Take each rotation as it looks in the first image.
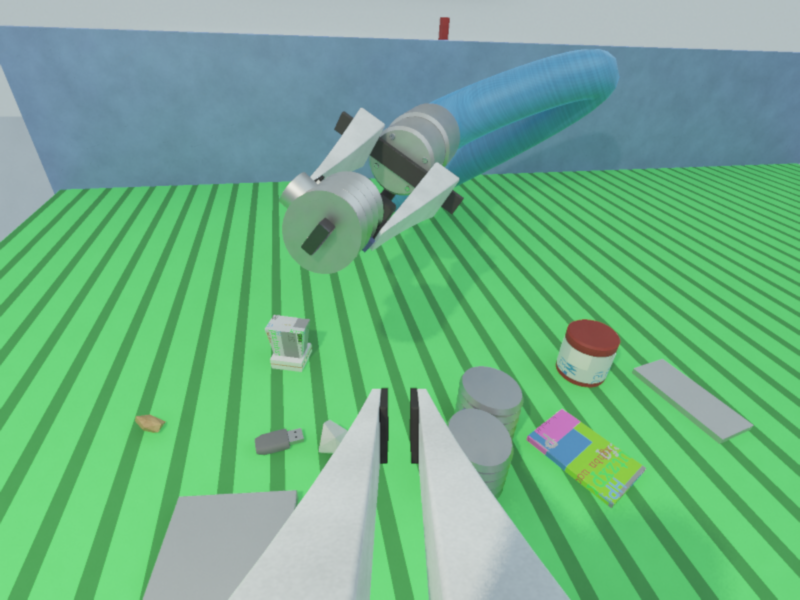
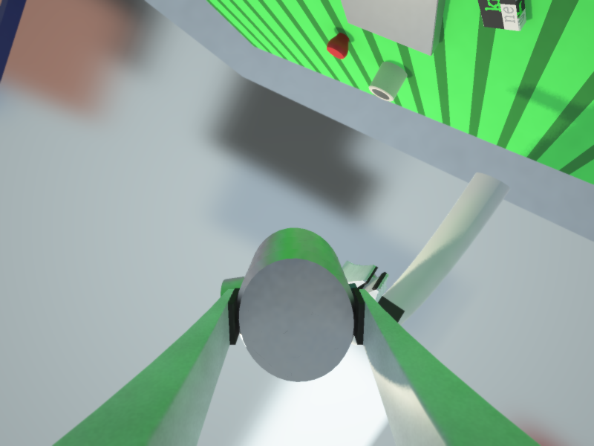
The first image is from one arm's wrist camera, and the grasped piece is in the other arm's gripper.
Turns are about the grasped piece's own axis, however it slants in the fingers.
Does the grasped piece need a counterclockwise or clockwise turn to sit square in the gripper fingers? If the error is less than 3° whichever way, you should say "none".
Counterclockwise
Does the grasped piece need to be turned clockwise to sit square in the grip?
No
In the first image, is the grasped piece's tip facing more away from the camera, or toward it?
Toward
